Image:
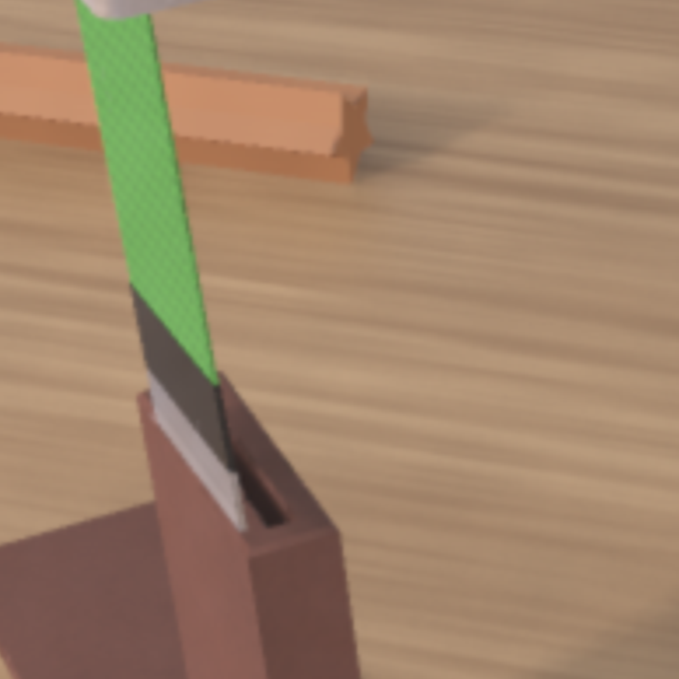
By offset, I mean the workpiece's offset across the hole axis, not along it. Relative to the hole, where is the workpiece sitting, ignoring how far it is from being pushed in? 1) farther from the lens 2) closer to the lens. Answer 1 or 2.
2
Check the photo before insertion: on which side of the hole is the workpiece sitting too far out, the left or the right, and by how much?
The left, 2.3 mm
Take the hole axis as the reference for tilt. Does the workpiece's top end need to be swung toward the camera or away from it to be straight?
The top end needs to be swung toward the camera.
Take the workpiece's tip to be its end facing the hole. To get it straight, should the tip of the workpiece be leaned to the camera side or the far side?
Lean it 4° to the far side.
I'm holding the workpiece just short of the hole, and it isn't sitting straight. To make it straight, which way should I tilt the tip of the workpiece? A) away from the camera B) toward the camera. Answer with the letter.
A
